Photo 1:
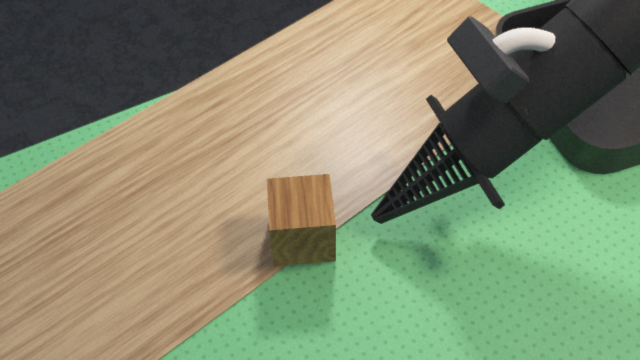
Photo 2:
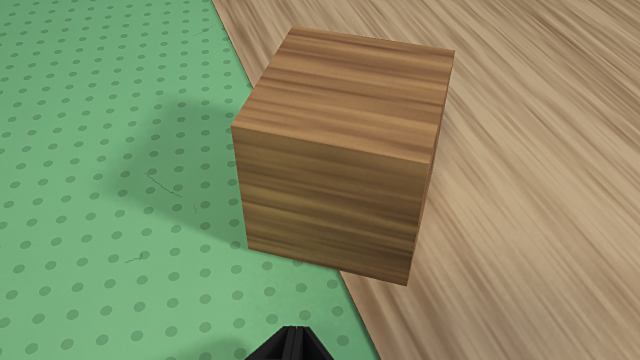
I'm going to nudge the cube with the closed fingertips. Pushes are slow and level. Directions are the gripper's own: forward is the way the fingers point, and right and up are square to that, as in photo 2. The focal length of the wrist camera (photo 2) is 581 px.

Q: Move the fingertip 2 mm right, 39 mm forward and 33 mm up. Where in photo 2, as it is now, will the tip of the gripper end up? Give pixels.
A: (311, 189)

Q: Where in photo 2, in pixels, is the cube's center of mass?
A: (348, 152)

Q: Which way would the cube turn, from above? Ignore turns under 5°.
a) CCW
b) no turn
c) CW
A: c
